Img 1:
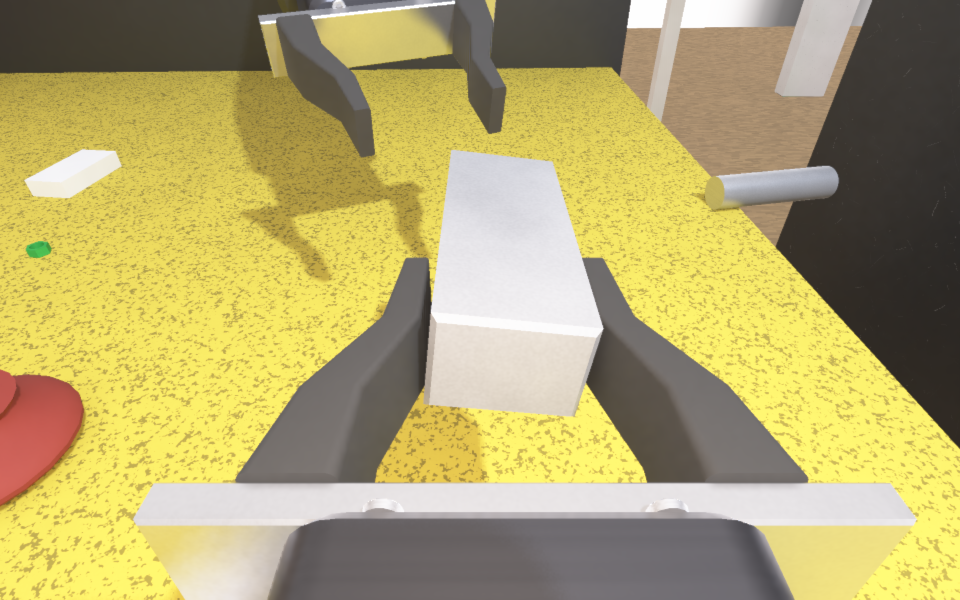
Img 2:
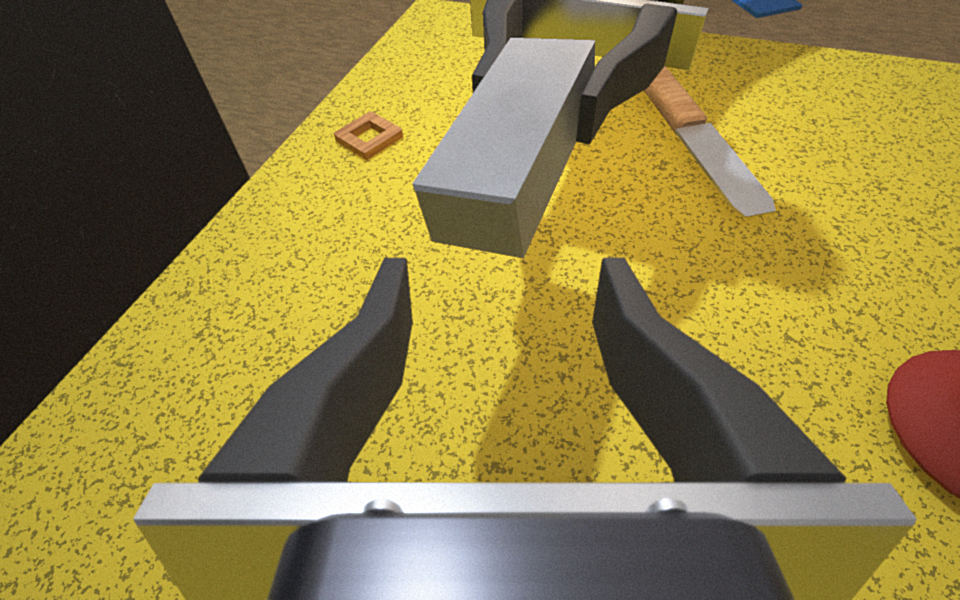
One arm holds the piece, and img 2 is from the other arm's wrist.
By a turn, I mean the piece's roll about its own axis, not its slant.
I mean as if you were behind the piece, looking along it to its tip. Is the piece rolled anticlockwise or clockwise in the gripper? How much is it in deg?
7° clockwise
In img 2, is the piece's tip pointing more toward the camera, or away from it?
Toward
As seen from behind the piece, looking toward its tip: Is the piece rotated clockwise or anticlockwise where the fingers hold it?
Clockwise
